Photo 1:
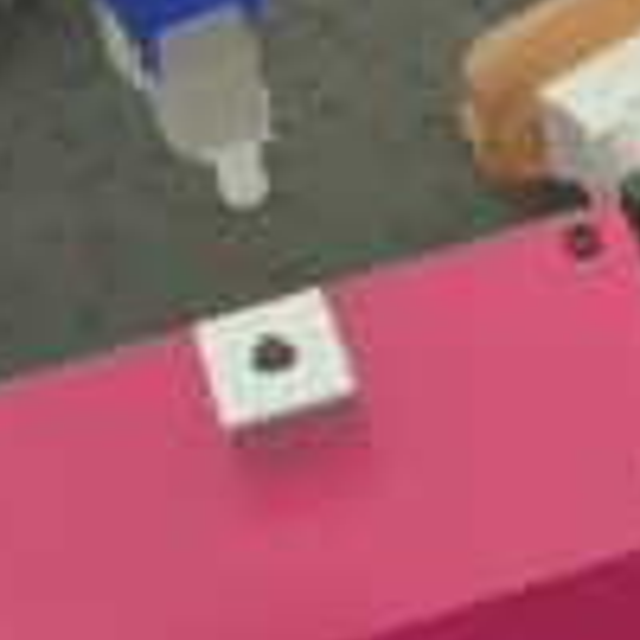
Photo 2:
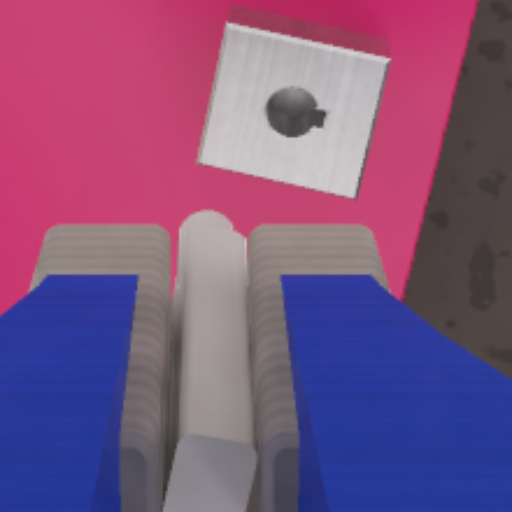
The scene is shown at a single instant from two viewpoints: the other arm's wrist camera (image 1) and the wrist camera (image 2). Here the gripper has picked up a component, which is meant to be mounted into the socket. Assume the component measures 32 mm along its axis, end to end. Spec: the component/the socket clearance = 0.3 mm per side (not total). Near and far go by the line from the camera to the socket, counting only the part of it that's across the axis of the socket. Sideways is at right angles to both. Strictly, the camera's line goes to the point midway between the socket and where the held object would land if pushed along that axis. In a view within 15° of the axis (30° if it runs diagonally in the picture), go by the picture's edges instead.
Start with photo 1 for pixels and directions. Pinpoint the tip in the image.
(246, 192)

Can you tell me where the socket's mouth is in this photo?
(273, 355)

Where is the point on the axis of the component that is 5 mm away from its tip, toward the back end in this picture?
(234, 151)

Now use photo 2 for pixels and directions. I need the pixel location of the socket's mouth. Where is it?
(292, 113)

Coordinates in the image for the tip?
(207, 236)

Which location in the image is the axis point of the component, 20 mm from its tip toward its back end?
(206, 379)

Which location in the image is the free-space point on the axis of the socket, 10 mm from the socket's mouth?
(288, 150)

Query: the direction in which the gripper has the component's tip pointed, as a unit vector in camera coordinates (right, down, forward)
[0.00, -0.19, 0.98]

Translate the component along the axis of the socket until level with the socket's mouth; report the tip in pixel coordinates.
(233, 118)

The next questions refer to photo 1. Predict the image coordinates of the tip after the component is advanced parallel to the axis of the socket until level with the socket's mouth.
(301, 385)

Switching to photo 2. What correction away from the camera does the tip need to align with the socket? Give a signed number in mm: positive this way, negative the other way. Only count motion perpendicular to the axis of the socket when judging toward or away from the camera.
-1.4

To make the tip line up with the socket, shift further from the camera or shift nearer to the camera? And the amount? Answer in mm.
1.4 mm nearer

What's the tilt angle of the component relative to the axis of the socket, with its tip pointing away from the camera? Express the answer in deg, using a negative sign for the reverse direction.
0

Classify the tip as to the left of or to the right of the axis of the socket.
left
